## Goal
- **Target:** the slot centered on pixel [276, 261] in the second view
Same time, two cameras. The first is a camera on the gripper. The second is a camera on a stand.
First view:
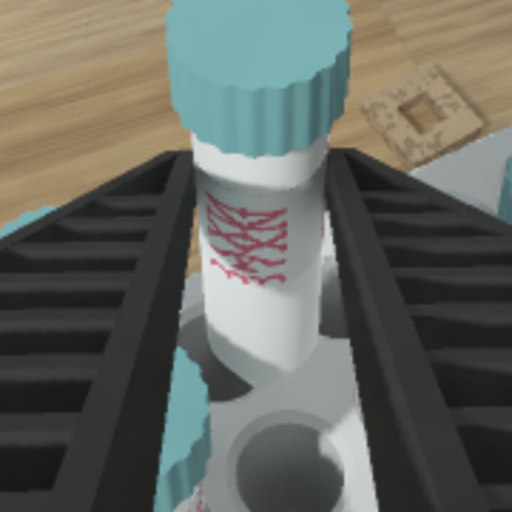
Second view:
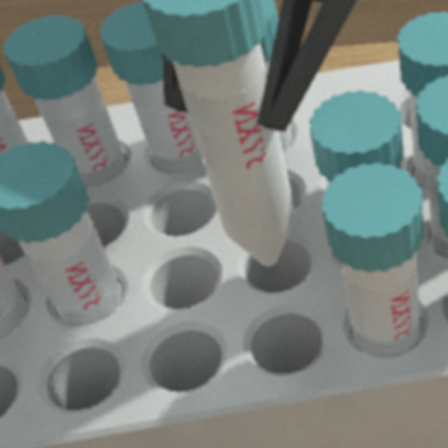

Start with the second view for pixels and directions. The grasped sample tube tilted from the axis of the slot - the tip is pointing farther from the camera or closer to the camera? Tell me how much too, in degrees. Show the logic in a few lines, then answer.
If it were straight, the grasped sample tube would be seen about 40° from end-on
It's seen about 40° from end-on
Its back end leans 40 - 40 = 0°
Final answer: 0°

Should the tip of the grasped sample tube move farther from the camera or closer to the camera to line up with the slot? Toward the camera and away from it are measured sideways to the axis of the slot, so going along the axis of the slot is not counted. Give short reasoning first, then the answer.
The second view: tip at (269, 259), slot at (276, 261)
The first view: tip at (263, 378), slot at (290, 469)
Let g be the gap along the axis, d the offset away from the second view's camera, and s the offset to the right in the second view
s ≈ -1.8 mm
In the second view it looks 1.0 mm out along the axis: 0.65 g + 0.76 d = 1.0
In the first view it looks 13.4 mm out along the axis: 0.42 g - 0.72 d - 0.55 s = 13.4
Solving: g = 12.9 mm, d = -9.7 mm
Final answer: Farther

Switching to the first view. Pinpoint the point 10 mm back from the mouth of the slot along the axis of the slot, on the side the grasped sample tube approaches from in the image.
(290, 440)

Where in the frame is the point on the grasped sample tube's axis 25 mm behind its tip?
(262, 290)

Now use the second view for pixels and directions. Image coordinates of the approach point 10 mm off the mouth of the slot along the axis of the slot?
(270, 236)

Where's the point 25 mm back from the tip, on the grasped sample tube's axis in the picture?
(251, 187)

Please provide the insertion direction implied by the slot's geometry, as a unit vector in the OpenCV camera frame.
[0.07, 0.66, 0.74]

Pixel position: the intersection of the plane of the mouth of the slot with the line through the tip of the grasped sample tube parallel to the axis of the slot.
(277, 291)

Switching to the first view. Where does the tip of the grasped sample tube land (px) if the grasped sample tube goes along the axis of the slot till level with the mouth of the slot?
(264, 418)

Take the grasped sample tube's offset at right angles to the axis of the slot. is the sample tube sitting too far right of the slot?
no

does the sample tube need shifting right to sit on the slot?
yes
